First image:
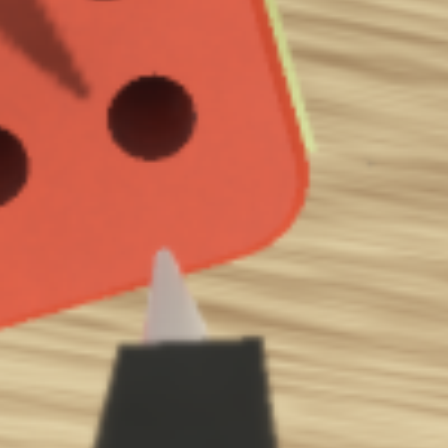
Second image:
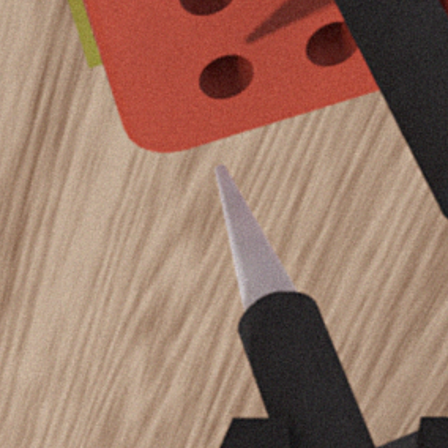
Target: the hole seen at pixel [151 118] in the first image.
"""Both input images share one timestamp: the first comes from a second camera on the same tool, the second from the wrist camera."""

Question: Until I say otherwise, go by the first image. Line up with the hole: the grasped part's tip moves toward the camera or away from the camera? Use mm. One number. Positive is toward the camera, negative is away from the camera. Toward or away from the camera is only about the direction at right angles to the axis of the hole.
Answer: 4.0

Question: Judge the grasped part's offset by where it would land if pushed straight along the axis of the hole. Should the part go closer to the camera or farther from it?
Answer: Closer

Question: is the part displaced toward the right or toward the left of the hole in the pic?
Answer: toward the left

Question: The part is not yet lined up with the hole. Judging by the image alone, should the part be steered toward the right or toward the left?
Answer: Toward the right
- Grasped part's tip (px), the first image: [163, 257]
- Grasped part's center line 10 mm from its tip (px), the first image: [174, 333]
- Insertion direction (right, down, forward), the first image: [-0.09, -0.15, 0.98]
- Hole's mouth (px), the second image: [226, 77]
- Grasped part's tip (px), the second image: [220, 168]
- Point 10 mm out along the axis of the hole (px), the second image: [253, 143]
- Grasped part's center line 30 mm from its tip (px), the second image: [316, 419]
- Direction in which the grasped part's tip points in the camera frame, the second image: [-0.23, -0.70, 0.67]
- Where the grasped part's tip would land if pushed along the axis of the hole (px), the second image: [187, 80]
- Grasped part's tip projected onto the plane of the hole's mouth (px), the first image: [151, 178]

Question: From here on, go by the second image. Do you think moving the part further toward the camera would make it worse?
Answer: Yes

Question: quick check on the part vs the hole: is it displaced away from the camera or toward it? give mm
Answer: toward the camera, 1.5 mm
